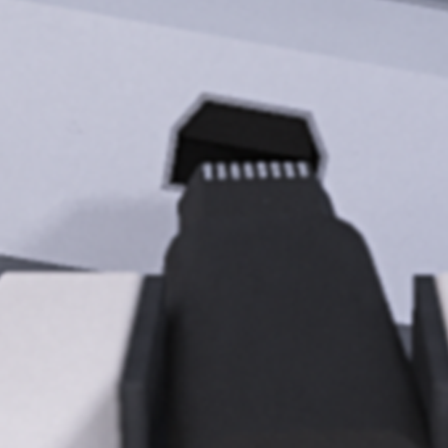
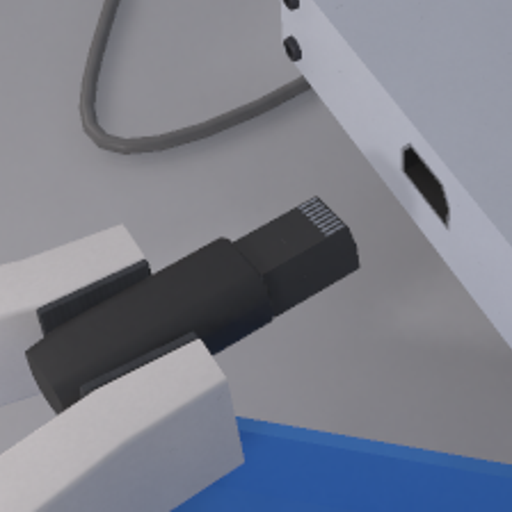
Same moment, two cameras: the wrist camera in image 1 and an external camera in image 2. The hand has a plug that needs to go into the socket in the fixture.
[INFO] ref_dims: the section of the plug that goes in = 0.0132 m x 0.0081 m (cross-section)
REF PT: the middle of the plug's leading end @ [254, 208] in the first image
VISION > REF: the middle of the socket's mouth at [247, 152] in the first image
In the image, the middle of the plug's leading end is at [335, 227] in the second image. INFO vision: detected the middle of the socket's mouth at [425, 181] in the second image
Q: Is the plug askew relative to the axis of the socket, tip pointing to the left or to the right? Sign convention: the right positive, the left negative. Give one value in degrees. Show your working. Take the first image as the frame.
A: Tip at [254, 208]
30 mm back along its center line: [279, 348]
If it were straight, that would be at [245, 345]
The difference has a component of 34.2 px to the right
At about 14.41 px/mm, that's 34.2 / 14.41 = 2.4 mm
Its rear end leans asin(2.4 / 30) = 5° that way, so its tip points to the left
Answer: -5

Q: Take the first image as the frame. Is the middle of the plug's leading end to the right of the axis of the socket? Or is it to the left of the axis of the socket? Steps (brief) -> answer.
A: Tip at [254, 208], socket at [247, 152]
Gap along the axis ≈ 18.1 mm
Pushed straight in, it lands at [258, 148]
Its miss has a component of 9.8 px to the right
Scale that way ≈ 10.44 px/mm
Offset = 9.8 / 10.44 = 0.9 mm
Answer: right

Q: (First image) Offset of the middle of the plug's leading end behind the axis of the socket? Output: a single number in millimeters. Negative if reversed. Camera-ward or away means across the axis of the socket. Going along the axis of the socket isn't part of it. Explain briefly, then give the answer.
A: The first image: tip at [254, 208], socket at [247, 152]
The second image: tip at [335, 227], socket at [425, 181]
Let g be the gap along the axis, d the offset away from the first image's camera, and s the offset to the right in the first image
s ≈ 0.9 mm
In the first image it looks 4.7 mm out along the axis: 0.29 g + 0.96 d - 0.01 s = 4.7
In the second image it looks 16.6 mm out along the axis: 0.94 g + 0.27 d - 0.22 s = 16.6
Solving: g = 18.0 mm, d = -0.5 mm
Answer: -0.5

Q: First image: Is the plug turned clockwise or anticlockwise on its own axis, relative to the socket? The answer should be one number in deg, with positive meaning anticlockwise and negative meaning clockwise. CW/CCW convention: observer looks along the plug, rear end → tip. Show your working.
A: Across its tip, its midline runs from [177, 210] to [331, 206]
Matched to the socket, that would run from [177, 196] to [329, 219]
So it's rolled about 10° anticlockwise
Answer: +10

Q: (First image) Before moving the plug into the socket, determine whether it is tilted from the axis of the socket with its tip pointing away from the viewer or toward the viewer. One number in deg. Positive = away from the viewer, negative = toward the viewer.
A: 0

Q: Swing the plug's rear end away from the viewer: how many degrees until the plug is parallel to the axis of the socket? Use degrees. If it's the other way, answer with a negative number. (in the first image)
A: 0

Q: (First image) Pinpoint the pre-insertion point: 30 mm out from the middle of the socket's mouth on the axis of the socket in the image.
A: [238, 261]

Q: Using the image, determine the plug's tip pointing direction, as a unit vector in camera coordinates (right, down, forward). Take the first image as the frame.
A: [-0.08, -0.41, 0.91]

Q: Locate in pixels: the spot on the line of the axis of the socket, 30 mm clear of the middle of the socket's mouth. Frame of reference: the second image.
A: [269, 257]

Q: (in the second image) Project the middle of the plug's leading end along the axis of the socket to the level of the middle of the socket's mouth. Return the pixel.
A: [428, 183]

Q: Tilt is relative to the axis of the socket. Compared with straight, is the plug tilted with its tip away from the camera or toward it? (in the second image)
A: It's tilted with its tip away from the camera.

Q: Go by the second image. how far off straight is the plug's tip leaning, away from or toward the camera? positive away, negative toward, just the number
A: +3°
